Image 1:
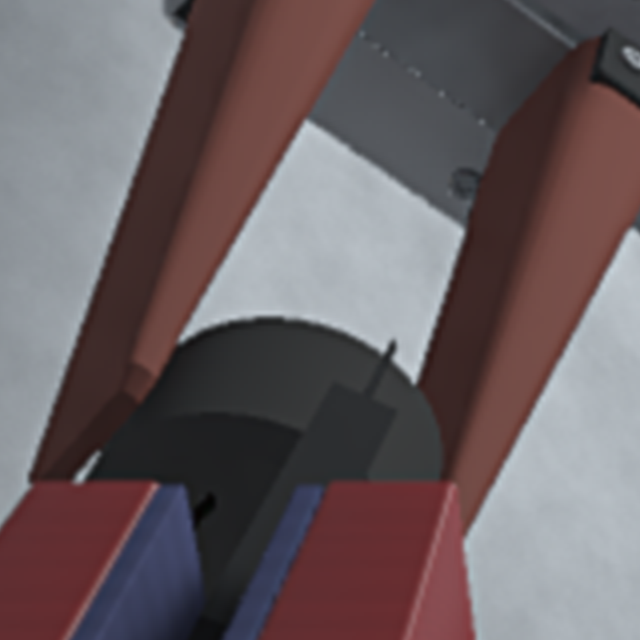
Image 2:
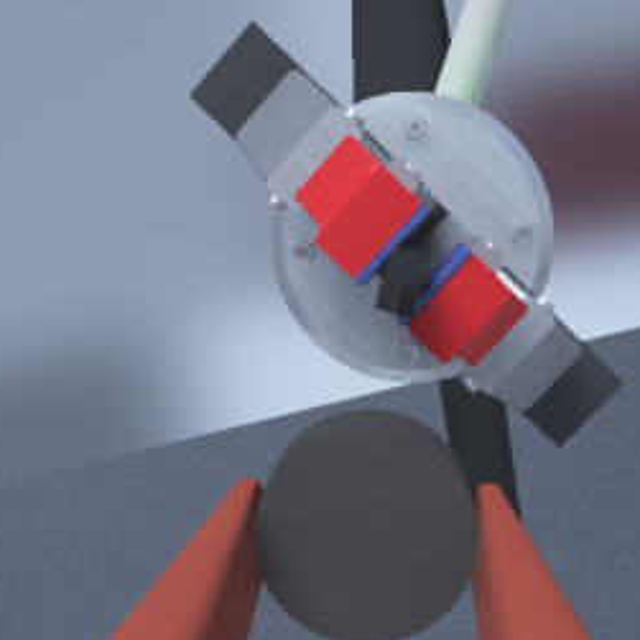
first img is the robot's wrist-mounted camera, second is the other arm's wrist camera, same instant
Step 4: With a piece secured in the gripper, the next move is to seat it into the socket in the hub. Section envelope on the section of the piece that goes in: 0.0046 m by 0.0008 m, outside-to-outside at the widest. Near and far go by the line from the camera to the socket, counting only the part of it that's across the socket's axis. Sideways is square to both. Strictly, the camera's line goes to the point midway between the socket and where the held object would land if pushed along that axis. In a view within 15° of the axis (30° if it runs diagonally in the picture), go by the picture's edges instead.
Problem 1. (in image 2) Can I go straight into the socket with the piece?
Not yet. Swing the piece's tail end 3.4° left and 3.2° down in the image, pivoting on its tip. Roll it 13.6° clockwise, as seen from its tail end. Move the piece 1.7 mm right and 26.0 mm down in the image. Then guide it straight in.
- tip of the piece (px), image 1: (386, 359)
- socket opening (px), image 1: (199, 513)
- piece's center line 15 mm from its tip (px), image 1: (326, 470)
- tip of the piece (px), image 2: (394, 299)
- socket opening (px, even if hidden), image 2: (405, 487)
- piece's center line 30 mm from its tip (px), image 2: (407, 273)
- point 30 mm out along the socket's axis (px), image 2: (406, 445)
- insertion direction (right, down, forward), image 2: [-0.02, 0.25, -0.97]
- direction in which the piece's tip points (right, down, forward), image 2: [-0.08, 0.30, -0.95]
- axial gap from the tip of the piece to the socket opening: 1.9 mm
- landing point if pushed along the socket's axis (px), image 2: (393, 300)
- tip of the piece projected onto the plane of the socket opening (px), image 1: (393, 344)
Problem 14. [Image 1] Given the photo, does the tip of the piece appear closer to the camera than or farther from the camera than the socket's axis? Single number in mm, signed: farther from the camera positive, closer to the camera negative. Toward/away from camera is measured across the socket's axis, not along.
-24.7
